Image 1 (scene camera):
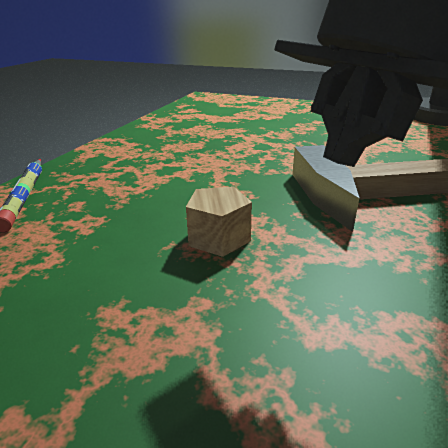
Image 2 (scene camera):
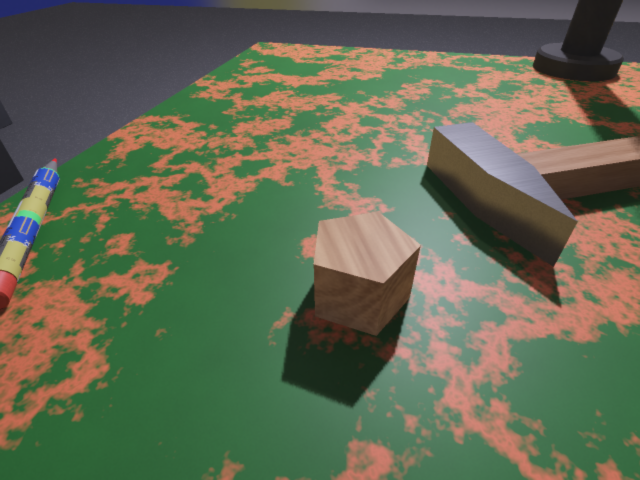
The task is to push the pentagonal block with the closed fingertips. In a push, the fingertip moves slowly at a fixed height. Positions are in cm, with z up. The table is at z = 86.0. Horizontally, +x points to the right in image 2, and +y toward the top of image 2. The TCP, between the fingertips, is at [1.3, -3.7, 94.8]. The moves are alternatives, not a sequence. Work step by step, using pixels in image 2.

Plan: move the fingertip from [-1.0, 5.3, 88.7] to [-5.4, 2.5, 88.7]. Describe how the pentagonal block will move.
Center of mass: [360, 270]
Path: [452, 213] to [369, 250]
The line of the push goes through the center of mass.
That leaves almost no lever to turn it.
Answer: It slides along with almost no turn.

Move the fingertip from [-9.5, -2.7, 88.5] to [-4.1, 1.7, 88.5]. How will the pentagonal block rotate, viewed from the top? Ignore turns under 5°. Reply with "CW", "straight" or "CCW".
Center of mass: [360, 270]
Path: [267, 354] to [400, 264]
Looking along the push, its line passes 1.5 cm right of the center of mass.
Pushing on the right turns it counterclockwise.
Answer: CCW

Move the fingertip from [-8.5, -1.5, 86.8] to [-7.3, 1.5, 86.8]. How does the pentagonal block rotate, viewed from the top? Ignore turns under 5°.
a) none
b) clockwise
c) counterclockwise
Center of mass: [360, 270]
Path: [300, 352] to [328, 295]
Looking along the push, its line passes 1.1 cm left of the center of mass.
Pushing on the left turns it clockwise.
Answer: b

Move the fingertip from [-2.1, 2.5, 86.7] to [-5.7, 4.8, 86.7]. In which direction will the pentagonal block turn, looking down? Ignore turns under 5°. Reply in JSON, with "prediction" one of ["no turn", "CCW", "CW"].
Center of mass: [360, 270]
Path: [436, 281] to [357, 250]
Looking along the push, its line passes 2.2 cm right of the center of mass.
Pushing on the right turns it counterclockwise.
Answer: {"prediction": "CCW"}
